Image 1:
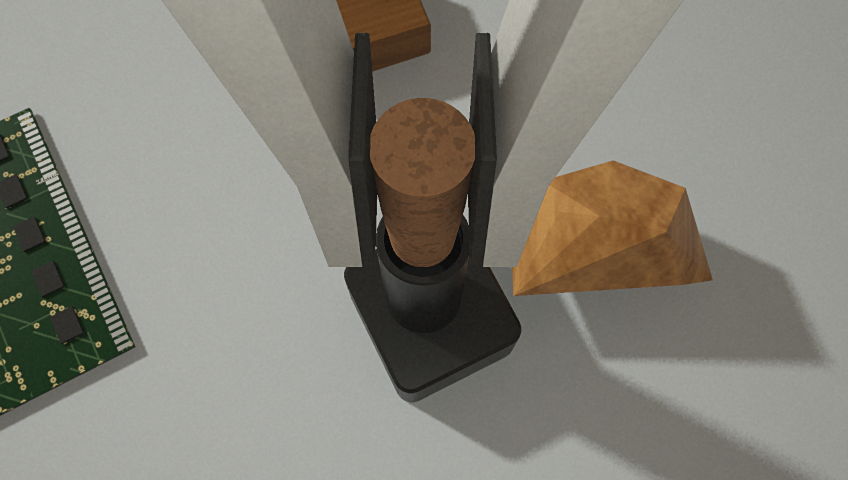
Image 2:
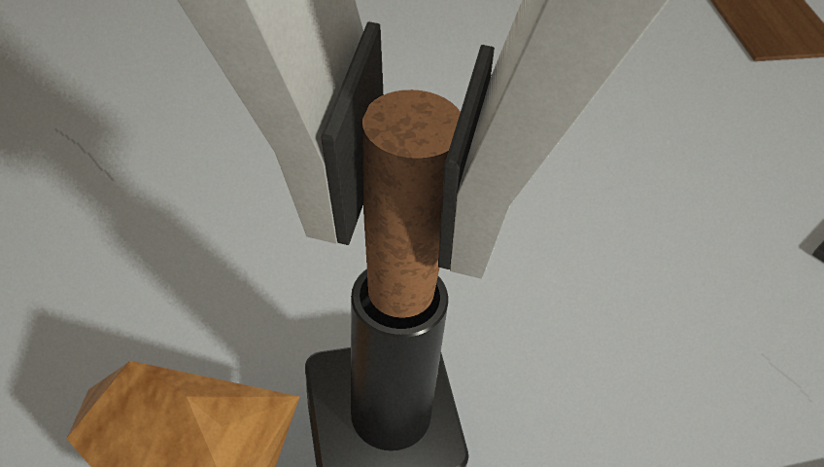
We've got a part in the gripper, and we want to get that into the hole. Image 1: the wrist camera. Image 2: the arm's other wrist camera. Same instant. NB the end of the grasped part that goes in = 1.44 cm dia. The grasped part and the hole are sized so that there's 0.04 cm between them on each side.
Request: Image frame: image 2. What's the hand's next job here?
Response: It's lined up and straight, so slide it straight in.

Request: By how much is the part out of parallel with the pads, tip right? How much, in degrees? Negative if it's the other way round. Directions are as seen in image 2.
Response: 0

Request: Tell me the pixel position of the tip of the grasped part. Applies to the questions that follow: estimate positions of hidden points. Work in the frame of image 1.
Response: (422, 236)

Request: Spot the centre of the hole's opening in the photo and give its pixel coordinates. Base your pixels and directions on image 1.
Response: (423, 238)

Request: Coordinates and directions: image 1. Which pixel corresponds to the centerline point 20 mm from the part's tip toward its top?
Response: (422, 198)

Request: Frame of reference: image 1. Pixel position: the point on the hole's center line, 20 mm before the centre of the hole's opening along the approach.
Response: (423, 201)

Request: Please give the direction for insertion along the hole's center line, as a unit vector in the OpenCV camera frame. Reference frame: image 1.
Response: [0.00, 0.31, 0.95]

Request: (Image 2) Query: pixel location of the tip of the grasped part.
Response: (401, 290)

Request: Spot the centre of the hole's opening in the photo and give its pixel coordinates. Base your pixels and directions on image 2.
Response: (399, 295)

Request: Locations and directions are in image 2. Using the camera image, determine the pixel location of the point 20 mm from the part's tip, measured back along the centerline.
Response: (406, 217)

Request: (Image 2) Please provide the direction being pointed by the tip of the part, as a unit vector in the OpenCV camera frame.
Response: [-0.05, 0.66, 0.75]

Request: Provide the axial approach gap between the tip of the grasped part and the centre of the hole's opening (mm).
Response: 1.6 mm

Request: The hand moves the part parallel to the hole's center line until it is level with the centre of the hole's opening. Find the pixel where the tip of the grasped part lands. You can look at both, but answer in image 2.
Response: (400, 295)

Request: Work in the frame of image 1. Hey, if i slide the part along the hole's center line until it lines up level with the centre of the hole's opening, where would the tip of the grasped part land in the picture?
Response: (422, 238)

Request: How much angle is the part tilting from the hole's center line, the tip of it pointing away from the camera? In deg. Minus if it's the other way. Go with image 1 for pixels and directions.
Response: 0
